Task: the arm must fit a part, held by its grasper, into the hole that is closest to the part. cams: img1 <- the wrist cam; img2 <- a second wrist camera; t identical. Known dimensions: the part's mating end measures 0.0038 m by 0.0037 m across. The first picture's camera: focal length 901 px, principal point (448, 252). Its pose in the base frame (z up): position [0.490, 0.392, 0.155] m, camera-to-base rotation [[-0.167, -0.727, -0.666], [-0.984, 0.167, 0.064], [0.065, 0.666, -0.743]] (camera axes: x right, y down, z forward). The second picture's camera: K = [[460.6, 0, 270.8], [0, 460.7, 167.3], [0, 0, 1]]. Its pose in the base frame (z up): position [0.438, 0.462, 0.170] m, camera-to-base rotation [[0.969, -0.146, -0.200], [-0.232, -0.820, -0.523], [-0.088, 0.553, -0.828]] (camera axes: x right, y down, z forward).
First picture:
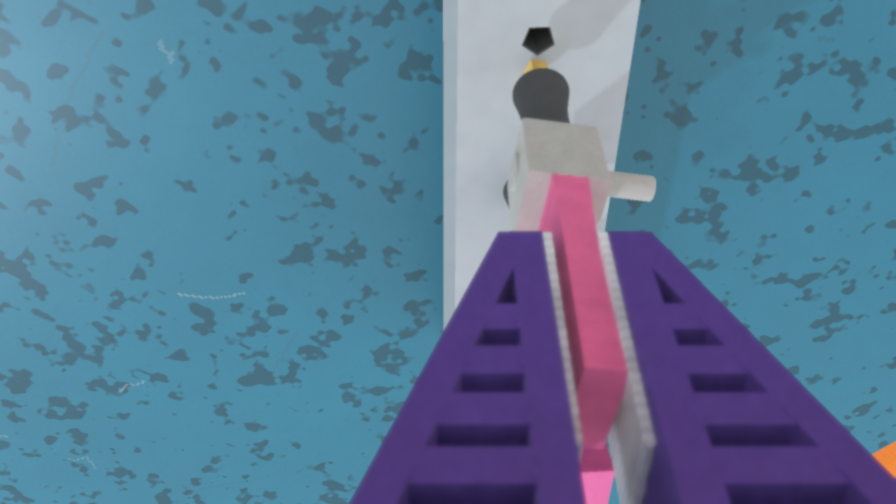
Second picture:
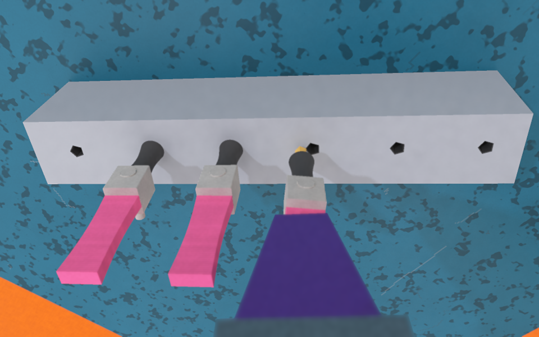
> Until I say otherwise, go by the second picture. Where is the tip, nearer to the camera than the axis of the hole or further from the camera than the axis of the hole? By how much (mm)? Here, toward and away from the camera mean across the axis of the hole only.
0.0 mm
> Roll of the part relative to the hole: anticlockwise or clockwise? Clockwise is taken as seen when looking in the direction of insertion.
Clockwise
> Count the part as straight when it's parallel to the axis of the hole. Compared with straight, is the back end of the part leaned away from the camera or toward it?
Toward the camera
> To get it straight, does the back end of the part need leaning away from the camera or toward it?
Away from the camera
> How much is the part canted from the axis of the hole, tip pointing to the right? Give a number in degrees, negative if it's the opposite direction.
-3
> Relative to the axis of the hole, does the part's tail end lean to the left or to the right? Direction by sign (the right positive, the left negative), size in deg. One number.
+3
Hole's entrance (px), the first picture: (538, 40)
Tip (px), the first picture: (536, 69)
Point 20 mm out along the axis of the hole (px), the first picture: (559, 114)
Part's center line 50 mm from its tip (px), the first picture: (572, 283)
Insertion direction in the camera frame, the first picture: [-0.06, -0.67, 0.74]
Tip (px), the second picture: (300, 151)
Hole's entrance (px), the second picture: (312, 149)
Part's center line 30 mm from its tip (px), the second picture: (303, 200)
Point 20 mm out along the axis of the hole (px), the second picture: (311, 183)
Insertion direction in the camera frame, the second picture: [0.09, -0.55, 0.83]
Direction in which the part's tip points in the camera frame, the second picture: [0.03, -0.50, 0.87]
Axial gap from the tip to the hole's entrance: 1.6 mm
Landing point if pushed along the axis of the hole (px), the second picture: (301, 148)
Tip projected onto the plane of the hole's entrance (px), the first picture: (535, 63)
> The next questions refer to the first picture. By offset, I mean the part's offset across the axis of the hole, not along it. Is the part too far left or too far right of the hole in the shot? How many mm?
Left, 1.4 mm
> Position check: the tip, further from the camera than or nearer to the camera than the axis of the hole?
Further
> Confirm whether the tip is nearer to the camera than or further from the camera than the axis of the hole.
Further
